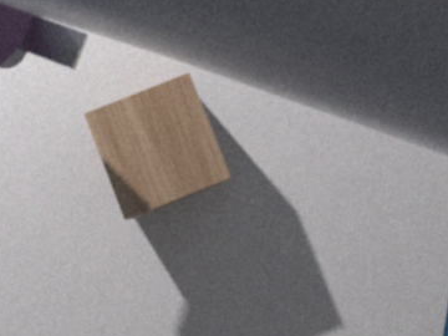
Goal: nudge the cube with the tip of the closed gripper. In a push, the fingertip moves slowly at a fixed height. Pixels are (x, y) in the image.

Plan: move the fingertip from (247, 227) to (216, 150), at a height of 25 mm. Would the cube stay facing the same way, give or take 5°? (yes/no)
no
